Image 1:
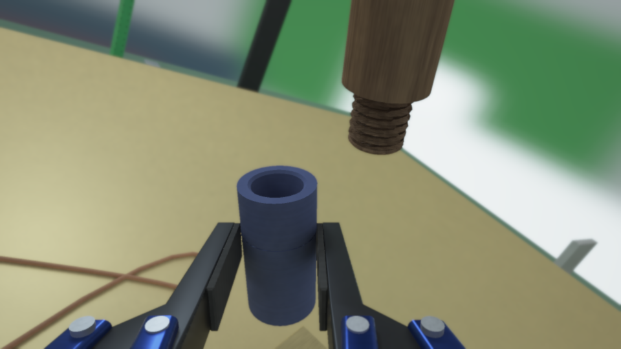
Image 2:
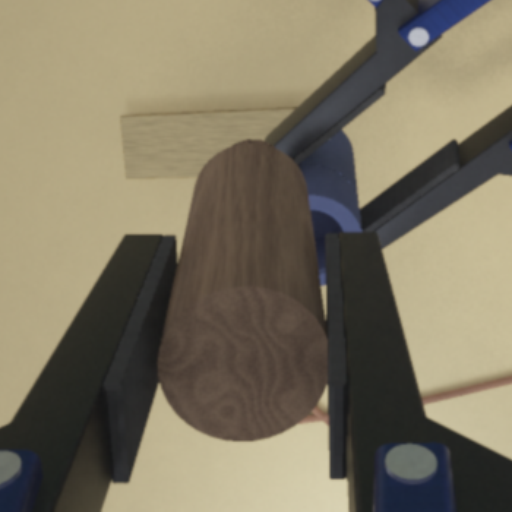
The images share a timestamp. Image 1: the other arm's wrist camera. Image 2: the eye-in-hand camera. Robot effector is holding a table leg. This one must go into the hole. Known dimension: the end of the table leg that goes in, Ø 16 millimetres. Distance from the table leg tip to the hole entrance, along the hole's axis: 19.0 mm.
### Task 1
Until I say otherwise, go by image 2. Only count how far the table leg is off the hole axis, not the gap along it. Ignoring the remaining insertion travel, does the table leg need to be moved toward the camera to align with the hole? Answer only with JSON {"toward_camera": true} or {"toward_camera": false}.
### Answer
{"toward_camera": false}
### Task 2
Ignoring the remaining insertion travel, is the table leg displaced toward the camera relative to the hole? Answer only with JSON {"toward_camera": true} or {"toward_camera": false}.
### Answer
{"toward_camera": true}
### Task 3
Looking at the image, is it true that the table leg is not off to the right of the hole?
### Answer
Yes
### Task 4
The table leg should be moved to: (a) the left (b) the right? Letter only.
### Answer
b
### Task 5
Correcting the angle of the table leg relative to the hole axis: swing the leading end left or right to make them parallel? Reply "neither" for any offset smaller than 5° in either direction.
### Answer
neither
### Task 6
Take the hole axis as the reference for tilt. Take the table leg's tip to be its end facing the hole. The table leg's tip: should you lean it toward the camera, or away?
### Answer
toward
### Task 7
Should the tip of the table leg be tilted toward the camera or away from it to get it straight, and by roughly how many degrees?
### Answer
Toward the camera, 8°
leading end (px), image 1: (375, 141)
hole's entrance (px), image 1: (277, 182)
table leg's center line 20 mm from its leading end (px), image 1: (388, 71)
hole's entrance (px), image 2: (310, 242)
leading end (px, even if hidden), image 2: (251, 173)
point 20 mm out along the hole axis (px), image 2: (309, 286)
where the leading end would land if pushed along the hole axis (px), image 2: (257, 138)
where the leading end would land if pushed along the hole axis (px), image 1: (369, 199)
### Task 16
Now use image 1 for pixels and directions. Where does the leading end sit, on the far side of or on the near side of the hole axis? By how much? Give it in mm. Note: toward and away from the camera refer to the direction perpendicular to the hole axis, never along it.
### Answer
9.7 mm to the near side
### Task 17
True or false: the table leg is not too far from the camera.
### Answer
True
